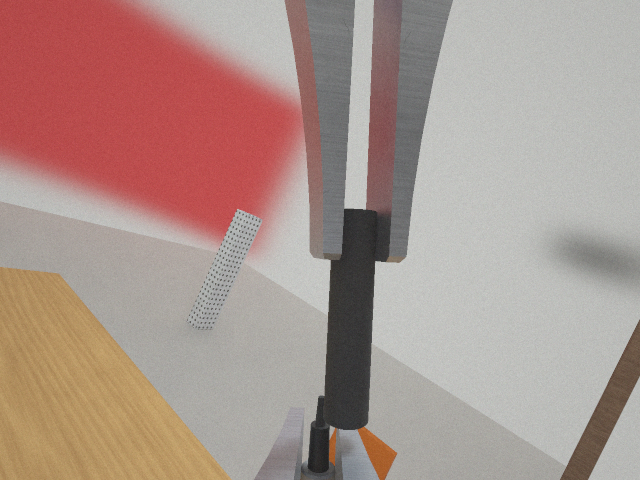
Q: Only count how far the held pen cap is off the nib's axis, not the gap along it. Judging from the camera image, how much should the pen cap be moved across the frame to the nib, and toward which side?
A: 6.8 mm toward the left
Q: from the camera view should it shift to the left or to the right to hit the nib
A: to the left
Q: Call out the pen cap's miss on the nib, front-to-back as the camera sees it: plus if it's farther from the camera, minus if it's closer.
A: -16.5 mm
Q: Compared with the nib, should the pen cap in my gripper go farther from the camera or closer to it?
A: It should go farther from the camera.
